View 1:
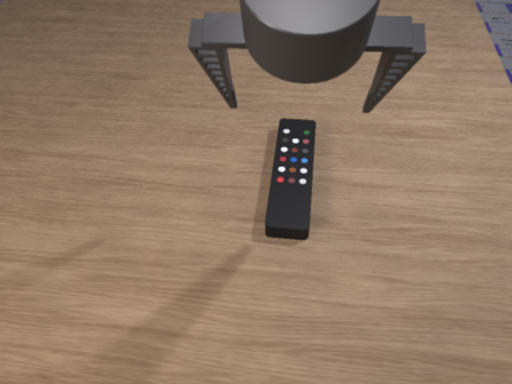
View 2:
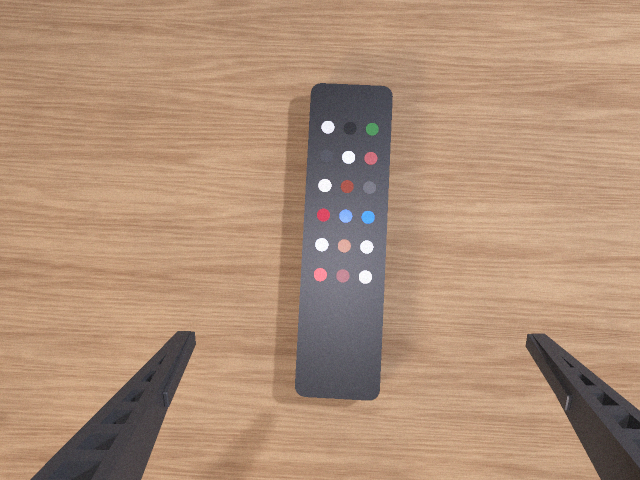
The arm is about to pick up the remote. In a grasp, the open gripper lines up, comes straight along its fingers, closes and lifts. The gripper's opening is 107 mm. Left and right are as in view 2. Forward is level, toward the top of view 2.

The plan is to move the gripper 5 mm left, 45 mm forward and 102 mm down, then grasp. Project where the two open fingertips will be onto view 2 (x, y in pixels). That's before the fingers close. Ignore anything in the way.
(235, 229) and (443, 229)

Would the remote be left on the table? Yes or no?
Yes
